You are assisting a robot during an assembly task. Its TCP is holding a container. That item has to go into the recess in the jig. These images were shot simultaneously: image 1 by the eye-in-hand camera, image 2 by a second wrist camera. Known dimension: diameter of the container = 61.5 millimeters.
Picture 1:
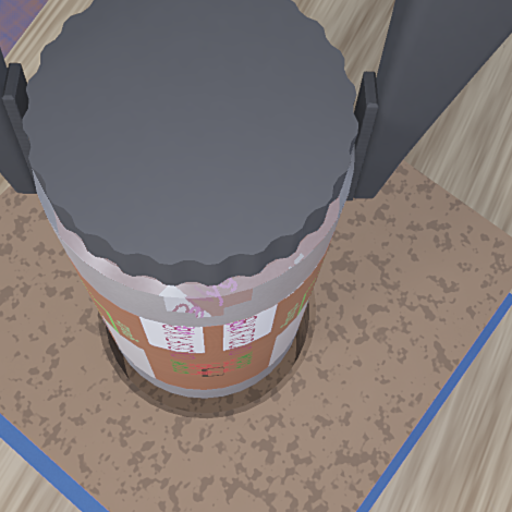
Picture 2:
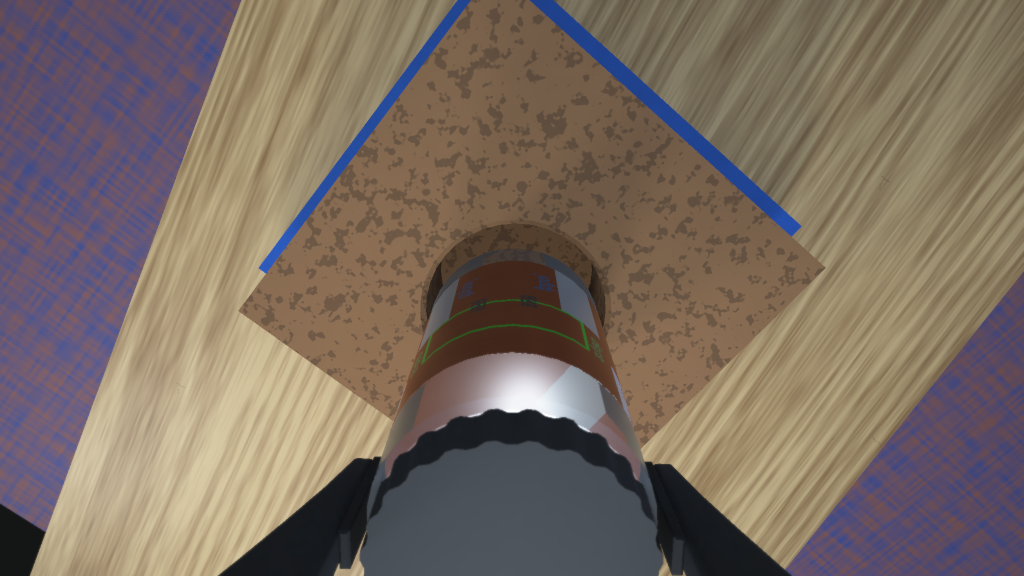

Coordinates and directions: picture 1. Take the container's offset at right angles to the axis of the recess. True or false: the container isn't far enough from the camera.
True
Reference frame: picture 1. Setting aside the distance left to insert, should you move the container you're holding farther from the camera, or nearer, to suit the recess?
Farther
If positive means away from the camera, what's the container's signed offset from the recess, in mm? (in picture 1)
-1.5 mm
